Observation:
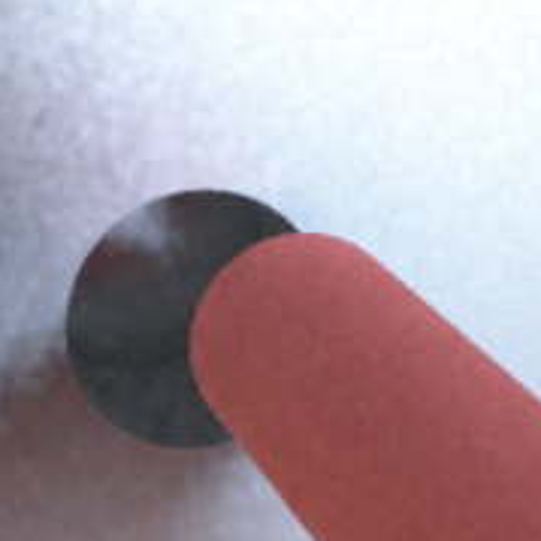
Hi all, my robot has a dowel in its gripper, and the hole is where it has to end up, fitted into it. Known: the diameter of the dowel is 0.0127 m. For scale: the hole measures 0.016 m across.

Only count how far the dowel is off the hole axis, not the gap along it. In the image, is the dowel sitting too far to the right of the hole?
Yes
